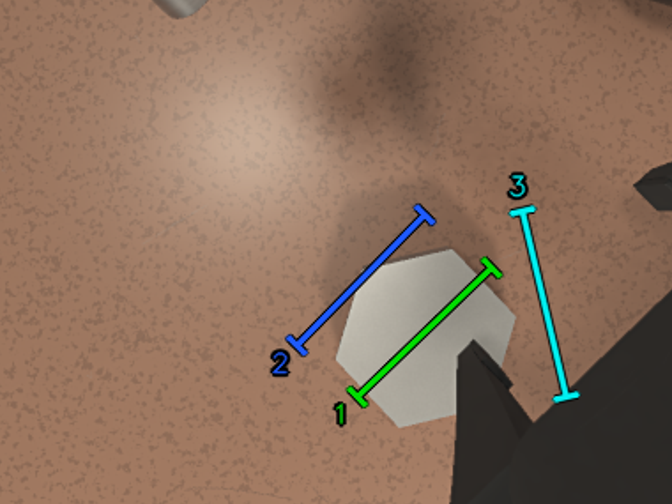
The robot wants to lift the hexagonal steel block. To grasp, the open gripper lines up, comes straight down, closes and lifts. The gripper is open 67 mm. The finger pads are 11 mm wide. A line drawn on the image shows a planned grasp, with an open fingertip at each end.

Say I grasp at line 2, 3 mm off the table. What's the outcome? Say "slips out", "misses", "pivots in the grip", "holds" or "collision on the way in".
slips out
